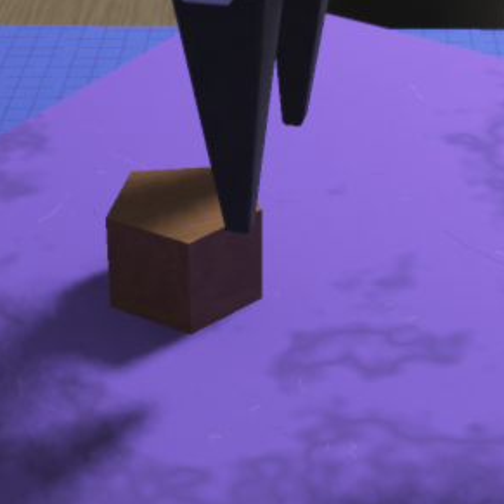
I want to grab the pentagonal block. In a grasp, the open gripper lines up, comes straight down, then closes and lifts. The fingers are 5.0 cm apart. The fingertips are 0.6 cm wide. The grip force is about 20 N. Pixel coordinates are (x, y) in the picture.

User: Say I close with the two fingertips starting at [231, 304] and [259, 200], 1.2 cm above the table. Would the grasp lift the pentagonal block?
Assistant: No
